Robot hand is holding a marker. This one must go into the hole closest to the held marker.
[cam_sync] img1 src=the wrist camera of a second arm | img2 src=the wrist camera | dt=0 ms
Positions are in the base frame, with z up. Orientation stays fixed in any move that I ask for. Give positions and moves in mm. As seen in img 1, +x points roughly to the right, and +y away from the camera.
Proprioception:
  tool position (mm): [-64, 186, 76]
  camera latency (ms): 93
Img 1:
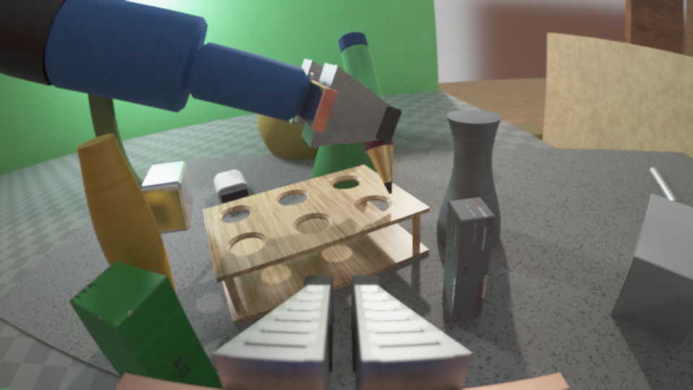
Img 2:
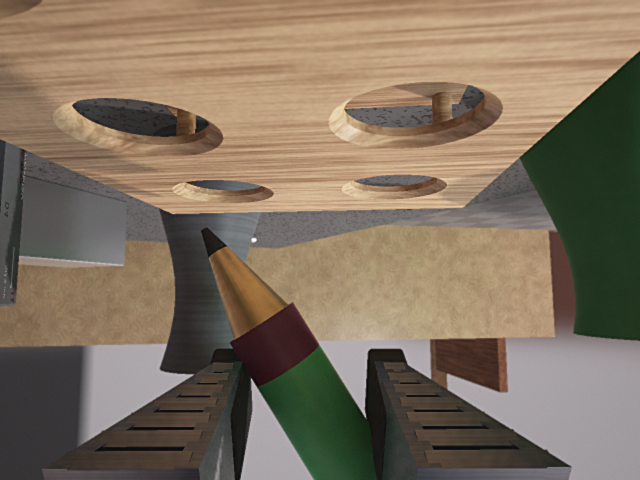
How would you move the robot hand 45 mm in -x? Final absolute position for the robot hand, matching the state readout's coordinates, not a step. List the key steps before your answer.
Now at [-64, 186, 76]
Move by [-45, 0, 0]
x: -64 - 45 = -109
y: 186 + 0 = 186
z: 76 + 0 = 76
=> [-109, 186, 76]
